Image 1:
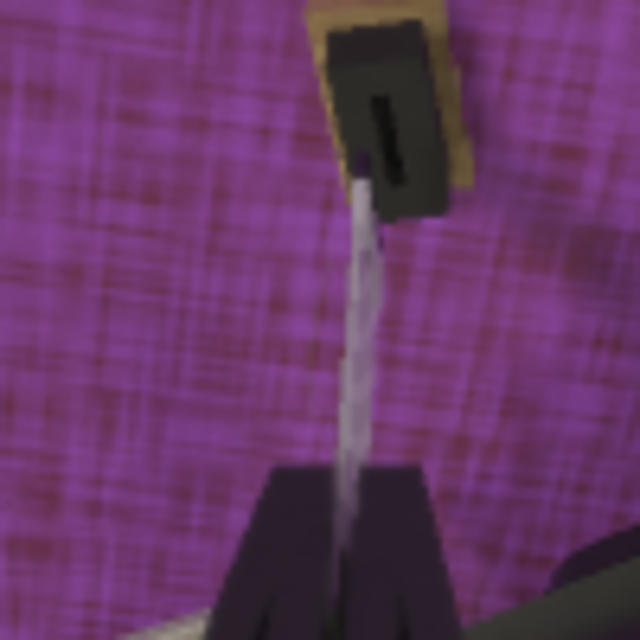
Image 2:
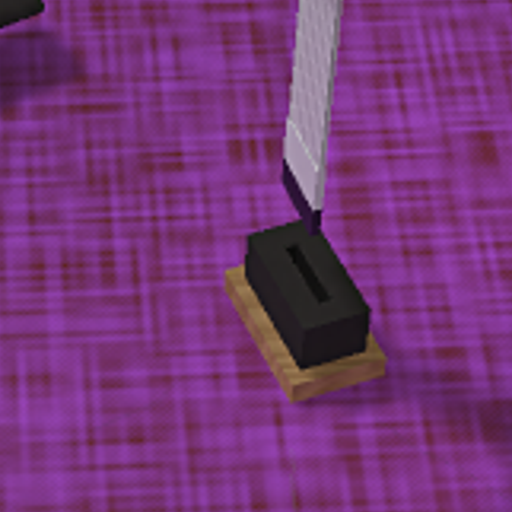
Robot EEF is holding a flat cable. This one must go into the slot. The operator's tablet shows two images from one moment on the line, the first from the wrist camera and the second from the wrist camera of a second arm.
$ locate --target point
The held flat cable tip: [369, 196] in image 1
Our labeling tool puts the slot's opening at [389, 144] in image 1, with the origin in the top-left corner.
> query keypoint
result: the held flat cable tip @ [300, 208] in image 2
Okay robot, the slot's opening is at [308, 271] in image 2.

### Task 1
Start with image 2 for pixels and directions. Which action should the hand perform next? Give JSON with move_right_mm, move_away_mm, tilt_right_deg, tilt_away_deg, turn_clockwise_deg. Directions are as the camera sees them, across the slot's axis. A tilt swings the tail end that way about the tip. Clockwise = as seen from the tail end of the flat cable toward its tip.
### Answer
{"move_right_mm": 1.6, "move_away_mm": -0.3, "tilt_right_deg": 0, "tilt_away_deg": 1, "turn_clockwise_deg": -3}

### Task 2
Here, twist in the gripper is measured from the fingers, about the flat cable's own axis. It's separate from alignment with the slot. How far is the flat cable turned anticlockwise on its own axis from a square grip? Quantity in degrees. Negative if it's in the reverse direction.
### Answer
6
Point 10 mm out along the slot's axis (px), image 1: [386, 207]
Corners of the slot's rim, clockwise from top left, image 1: [371, 99], [388, 96], [407, 188], [390, 190]
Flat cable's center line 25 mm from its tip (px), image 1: [358, 383]
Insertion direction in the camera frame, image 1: [0.00, -0.60, 0.80]
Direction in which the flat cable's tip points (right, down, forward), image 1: [0.00, -0.61, 0.79]
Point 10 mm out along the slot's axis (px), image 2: [314, 208]
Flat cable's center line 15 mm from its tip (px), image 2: [310, 107]
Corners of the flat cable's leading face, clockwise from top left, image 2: [281, 181], [290, 179], [319, 234], [310, 236]
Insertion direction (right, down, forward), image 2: [0.00, 0.57, 0.82]
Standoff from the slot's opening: 10 mm
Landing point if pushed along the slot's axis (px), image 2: [295, 268]
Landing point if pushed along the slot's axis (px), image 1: [373, 136]

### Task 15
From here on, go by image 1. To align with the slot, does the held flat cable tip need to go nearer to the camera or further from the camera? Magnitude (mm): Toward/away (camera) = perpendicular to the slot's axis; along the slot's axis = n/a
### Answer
Further, 1 mm

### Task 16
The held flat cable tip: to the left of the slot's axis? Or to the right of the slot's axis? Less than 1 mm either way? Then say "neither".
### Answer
Left
